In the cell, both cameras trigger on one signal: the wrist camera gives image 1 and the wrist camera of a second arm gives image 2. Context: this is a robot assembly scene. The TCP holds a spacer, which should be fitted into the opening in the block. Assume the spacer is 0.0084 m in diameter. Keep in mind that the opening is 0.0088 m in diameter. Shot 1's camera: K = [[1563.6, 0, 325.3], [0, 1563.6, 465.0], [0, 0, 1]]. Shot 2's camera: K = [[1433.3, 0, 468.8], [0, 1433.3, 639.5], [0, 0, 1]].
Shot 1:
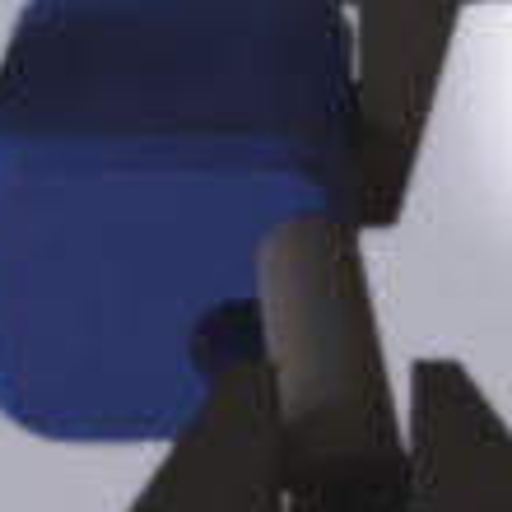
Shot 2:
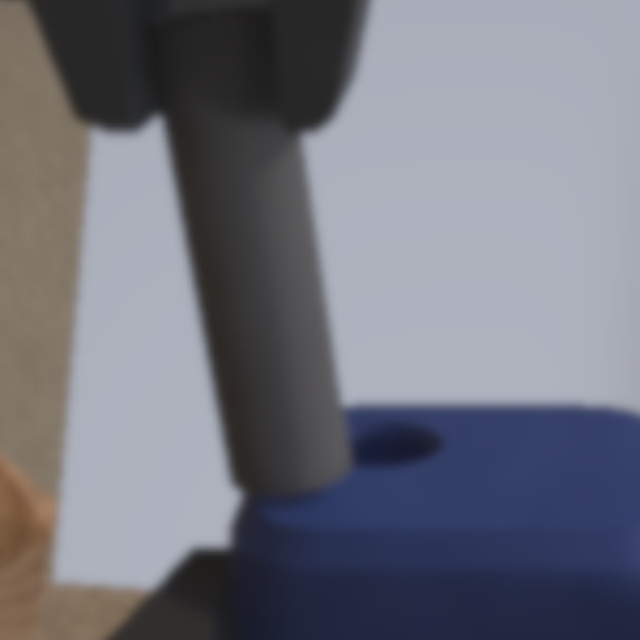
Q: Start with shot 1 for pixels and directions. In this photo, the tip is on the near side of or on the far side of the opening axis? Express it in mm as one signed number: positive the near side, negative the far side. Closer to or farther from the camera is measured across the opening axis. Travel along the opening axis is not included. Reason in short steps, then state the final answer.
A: Shot 1: tip at [309, 262], opening at [251, 347]
Shot 2: tip at [290, 473], opening at [373, 443]
Let g be the gap along the axis, d the offset away from shot 1's camera, and s the offset to the right in shot 1
s ≈ 4.4 mm
In shot 1 it looks -7.0 mm out along the axis: 0.58 g + 0.81 d - 0.02 s = -7.0
In shot 2 it looks -1.9 mm out along the axis: 0.95 g + 0.32 d + 0.05 s = -1.9
Solving: g = 0.8 mm, d = -9.1 mm
Final answer: 9.1

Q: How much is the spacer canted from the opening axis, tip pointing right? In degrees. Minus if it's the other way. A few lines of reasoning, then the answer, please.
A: Tip at [309, 262]
20 mm back along its center line: [336, 417]
If it were straight, that would be at [306, 418]
The difference has a component of 29.6 px right
At about 14.44 px/mm, that's 29.6 / 14.44 = 2.0 mm
Its tail end leans asin(2.0 / 20) = 6° that way, so its tip points left
Final answer: -6

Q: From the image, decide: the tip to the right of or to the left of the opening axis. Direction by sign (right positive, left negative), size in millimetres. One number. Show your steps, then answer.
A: Tip at [309, 262], opening at [251, 347]
Gap along the axis ≈ 0.9 mm
Pushed straight in, it lands at [310, 256]
Its miss has a component of 54.5 px right
Scale that way ≈ 12.3 px/mm
Offset = 54.5 / 12.3 = 4.4 mm
Final answer: 4.4
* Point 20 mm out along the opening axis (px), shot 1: [240, 506]
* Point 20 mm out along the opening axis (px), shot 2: [364, 162]
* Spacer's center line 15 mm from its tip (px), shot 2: [253, 251]
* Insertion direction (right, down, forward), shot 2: [0.00, 0.89, 0.45]
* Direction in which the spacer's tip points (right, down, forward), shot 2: [0.10, 0.89, 0.45]
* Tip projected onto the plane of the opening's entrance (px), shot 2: [291, 486]

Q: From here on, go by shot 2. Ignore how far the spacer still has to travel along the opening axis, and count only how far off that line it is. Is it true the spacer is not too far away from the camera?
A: Yes

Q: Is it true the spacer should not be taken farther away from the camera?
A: No
